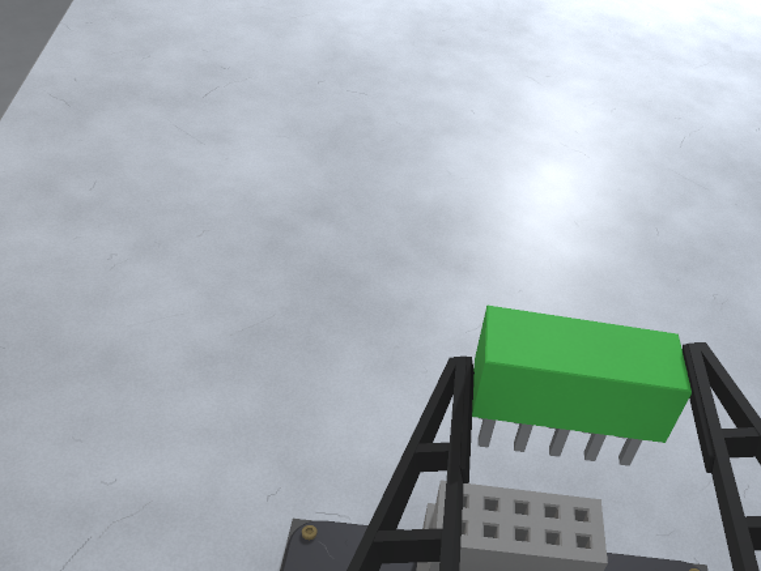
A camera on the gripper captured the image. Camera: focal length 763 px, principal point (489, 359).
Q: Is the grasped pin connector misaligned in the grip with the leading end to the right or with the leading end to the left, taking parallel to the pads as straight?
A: Left
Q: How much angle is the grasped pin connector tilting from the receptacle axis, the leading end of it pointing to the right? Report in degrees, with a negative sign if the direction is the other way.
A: 0
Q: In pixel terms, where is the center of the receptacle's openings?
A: (522, 520)
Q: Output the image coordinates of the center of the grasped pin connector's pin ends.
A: (553, 438)
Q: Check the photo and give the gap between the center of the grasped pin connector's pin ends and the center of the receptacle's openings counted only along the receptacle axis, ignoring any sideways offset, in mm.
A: 33
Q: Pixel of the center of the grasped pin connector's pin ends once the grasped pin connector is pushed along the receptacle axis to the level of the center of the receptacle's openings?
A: (524, 521)
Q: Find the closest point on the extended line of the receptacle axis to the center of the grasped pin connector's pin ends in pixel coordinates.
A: (551, 437)
